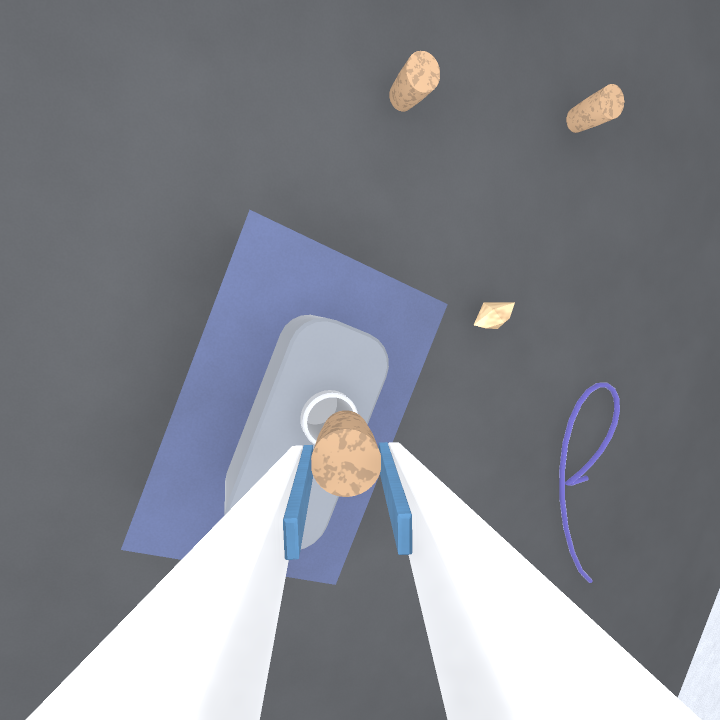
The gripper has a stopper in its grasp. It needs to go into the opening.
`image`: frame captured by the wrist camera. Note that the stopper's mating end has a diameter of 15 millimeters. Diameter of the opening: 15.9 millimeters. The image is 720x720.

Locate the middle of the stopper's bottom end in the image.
(345,432)
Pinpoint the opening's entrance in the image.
(331,421)
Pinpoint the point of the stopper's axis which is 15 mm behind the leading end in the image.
(346,451)
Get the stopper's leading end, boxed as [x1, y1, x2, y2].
[322, 410, 368, 454]
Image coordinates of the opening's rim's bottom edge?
(331,444)
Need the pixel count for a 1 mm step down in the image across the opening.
3.0
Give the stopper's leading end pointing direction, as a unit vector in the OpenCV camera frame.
[-0.04, -0.14, 0.99]
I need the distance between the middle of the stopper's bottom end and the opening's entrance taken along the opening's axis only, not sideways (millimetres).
19
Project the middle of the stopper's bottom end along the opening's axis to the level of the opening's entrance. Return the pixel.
(328,413)
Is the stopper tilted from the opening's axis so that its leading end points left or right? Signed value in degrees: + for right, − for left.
16
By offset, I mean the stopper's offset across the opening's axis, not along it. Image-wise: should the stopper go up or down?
Down
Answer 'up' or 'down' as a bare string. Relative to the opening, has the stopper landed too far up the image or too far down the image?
up
